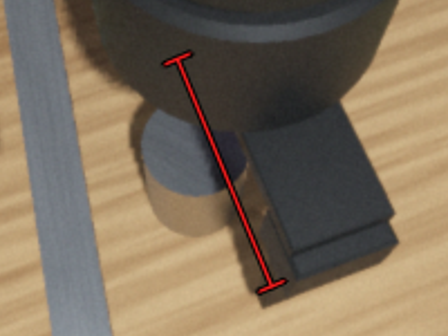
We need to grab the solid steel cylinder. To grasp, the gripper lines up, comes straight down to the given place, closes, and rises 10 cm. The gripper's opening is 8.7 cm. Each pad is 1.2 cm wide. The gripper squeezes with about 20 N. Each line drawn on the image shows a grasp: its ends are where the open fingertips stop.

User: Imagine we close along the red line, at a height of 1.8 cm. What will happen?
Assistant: It's held firmly, and lifts cleanly.
